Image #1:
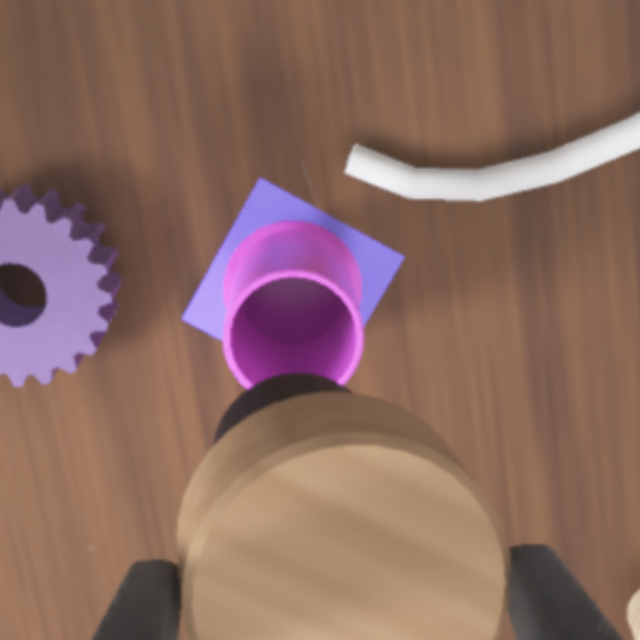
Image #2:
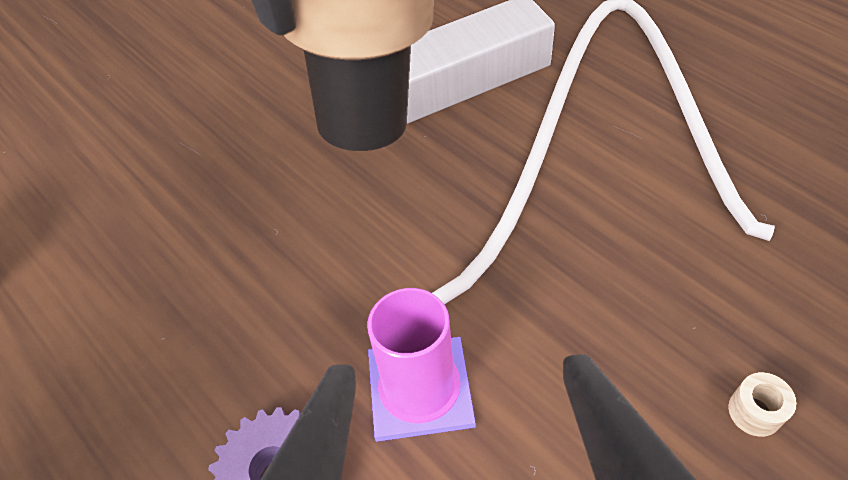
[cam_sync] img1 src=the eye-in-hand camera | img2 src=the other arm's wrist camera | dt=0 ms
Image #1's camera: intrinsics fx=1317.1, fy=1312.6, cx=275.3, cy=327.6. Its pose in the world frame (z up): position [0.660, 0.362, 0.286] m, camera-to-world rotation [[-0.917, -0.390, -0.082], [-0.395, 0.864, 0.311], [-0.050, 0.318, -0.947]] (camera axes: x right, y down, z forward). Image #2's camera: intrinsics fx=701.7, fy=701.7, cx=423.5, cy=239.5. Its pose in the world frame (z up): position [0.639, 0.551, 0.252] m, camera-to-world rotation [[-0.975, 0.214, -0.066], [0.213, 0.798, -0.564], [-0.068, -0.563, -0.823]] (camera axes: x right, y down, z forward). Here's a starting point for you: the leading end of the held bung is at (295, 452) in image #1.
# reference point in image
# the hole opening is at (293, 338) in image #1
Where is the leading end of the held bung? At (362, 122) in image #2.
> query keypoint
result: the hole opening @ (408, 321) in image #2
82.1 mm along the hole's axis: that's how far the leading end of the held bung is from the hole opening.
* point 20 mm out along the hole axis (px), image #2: (401, 285)
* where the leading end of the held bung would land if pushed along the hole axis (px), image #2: (397, 308)
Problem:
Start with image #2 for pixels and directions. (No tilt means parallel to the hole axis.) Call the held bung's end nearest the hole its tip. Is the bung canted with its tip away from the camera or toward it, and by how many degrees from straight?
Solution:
Tip toward the camera, 3°
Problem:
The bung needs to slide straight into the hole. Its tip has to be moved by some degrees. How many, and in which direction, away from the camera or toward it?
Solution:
3 degrees, away from the camera.
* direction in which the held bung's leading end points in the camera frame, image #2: [-0.02, 0.69, 0.72]
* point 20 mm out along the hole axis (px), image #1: (293, 366)
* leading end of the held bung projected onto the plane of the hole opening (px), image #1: (293, 307)
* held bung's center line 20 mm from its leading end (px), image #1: (317, 508)
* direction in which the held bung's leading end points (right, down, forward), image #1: [-0.11, -0.24, 0.97]
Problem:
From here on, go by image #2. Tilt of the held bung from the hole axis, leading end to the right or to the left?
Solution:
left
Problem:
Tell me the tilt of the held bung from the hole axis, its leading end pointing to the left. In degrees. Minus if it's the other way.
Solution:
6
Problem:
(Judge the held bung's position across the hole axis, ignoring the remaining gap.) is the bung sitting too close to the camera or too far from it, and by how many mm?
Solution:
too far from the camera, 5 mm
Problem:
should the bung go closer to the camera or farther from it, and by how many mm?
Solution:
closer to the camera, 5 mm
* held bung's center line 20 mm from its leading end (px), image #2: (357, 50)
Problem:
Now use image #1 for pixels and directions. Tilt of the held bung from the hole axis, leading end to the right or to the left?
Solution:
left
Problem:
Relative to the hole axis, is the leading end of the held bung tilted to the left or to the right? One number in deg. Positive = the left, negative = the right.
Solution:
7
